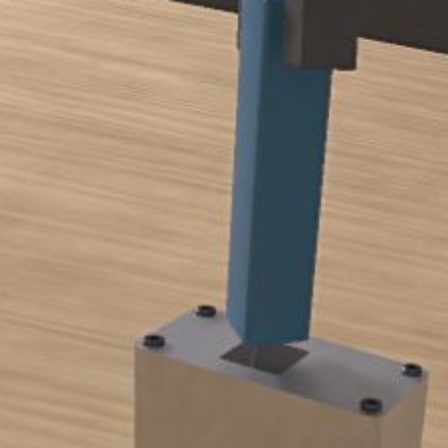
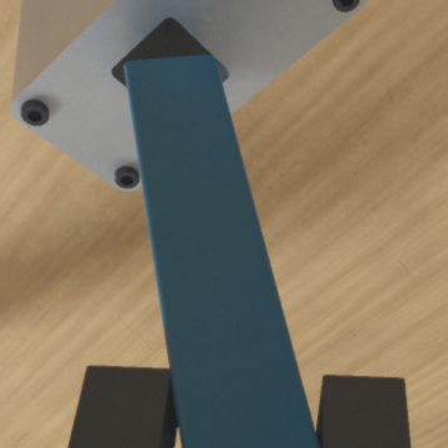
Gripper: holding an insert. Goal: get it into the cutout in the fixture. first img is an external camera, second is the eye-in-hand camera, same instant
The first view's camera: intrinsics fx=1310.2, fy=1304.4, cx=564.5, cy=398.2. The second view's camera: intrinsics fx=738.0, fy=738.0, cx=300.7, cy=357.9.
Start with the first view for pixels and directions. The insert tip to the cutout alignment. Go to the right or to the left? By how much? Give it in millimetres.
0 mm

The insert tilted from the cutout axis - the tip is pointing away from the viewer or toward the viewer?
away
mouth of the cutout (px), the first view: [265, 354]
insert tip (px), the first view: [267, 329]
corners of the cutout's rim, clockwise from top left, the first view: [217, 358], [253, 334], [312, 351], [278, 376]
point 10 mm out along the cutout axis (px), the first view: [267, 327]
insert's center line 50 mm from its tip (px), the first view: [277, 184]
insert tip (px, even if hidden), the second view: [173, 95]
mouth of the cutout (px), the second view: [171, 73]
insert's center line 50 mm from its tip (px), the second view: [204, 244]
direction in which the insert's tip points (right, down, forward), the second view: [-0.22, -0.81, 0.55]
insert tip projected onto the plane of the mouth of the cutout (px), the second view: [171, 73]
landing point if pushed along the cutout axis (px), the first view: [265, 354]

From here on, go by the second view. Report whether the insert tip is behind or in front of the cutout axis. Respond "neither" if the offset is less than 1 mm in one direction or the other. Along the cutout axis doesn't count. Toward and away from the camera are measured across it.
neither
